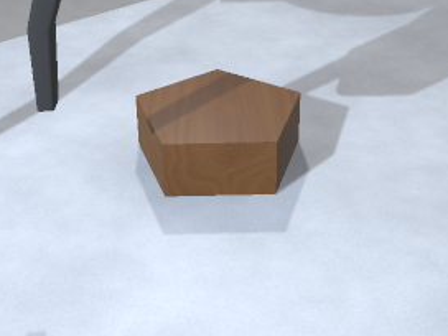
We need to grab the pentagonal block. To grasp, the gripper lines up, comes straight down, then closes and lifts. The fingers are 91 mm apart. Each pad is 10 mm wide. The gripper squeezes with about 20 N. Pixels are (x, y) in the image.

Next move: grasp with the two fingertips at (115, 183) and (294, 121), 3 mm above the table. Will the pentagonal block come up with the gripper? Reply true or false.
true
